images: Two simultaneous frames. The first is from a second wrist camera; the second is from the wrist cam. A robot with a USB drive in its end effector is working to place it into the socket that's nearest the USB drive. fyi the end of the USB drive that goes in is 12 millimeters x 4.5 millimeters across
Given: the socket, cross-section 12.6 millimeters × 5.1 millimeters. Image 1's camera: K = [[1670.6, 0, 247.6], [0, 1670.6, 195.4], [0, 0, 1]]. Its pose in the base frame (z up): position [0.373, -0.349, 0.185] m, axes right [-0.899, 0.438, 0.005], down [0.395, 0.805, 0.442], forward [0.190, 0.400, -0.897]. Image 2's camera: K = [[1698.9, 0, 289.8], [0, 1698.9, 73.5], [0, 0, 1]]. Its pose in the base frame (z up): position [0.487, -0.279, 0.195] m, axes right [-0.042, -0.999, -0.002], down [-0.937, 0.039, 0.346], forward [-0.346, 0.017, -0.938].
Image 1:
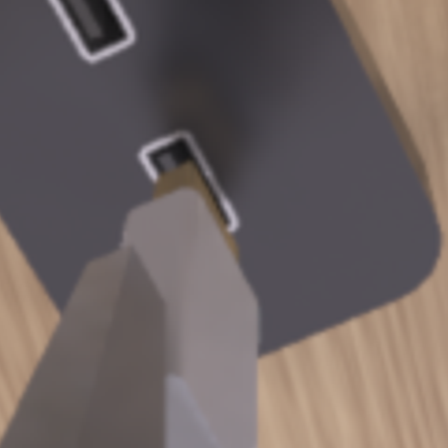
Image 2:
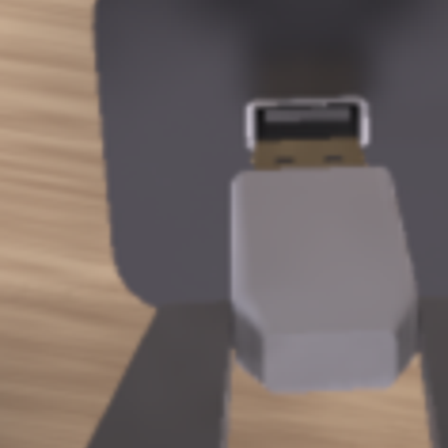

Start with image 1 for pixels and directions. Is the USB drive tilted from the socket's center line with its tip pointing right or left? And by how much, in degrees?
1° right
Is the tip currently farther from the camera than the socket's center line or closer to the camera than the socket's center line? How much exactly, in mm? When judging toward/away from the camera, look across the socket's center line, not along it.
0.5 mm closer
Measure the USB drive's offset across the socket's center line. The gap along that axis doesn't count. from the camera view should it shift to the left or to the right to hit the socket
to the left
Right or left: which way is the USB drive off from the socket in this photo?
It's off to the right.
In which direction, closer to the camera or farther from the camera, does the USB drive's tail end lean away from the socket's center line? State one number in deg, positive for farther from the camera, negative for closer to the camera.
-2
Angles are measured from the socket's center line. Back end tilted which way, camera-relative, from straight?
Toward the camera.
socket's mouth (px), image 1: (189, 189)
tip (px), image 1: (197, 213)
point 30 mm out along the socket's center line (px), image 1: (181, 324)
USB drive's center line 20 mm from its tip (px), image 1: (190, 299)
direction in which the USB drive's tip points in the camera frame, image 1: [0.01, -0.41, 0.91]
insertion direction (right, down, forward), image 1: [0.00, -0.44, 0.90]
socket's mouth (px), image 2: (307, 124)
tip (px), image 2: (307, 158)
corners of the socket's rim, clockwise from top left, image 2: (251, 106), (361, 101), (362, 143), (253, 147)
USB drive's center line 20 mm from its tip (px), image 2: (316, 236)
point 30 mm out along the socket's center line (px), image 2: (309, 239)
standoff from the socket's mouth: 7.0 mm
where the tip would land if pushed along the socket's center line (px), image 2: (306, 134)
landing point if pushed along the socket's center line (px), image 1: (199, 185)
